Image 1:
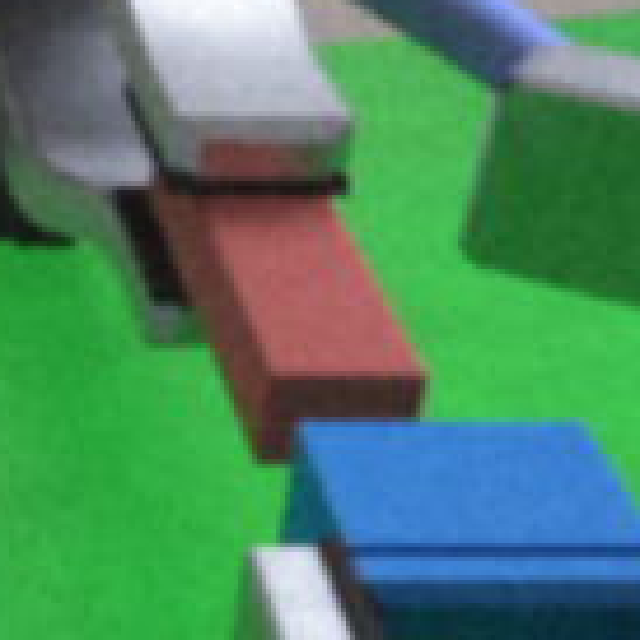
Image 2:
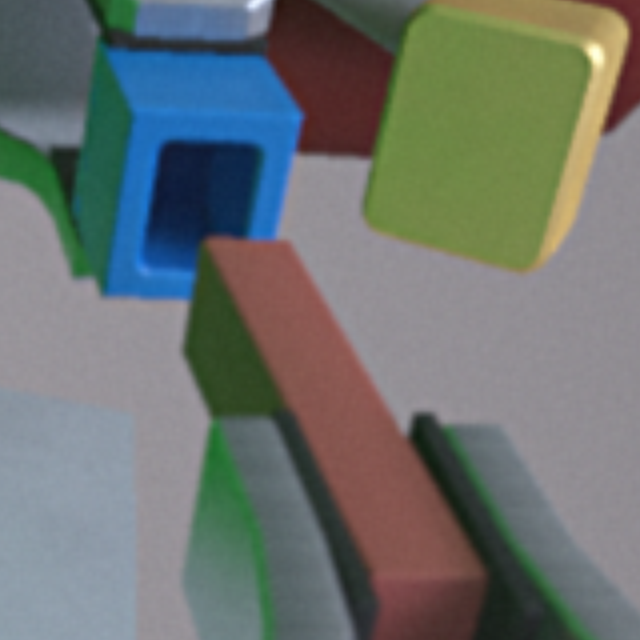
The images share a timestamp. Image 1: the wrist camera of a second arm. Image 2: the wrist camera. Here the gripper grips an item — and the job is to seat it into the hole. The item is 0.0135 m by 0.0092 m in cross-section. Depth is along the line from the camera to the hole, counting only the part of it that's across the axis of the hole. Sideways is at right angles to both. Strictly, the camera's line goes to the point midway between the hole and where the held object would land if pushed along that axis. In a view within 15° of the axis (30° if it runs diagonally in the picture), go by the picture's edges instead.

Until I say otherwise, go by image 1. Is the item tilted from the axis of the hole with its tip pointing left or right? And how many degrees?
1 degree right
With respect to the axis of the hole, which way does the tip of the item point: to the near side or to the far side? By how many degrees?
3 degrees to the far side
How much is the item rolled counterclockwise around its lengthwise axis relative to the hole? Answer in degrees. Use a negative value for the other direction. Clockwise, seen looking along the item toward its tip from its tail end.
1
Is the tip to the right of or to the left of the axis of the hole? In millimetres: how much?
2.5 mm left
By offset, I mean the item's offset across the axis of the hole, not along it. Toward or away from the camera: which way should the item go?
Away from the camera
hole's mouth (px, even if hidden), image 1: (418, 517)
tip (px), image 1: (340, 422)
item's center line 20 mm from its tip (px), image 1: (288, 310)
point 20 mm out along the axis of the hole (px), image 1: (362, 398)
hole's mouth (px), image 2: (199, 210)
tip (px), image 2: (235, 297)
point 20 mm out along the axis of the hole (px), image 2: (241, 297)
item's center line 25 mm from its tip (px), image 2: (304, 435)
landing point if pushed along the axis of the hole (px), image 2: (209, 243)
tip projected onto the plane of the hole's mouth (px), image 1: (374, 499)
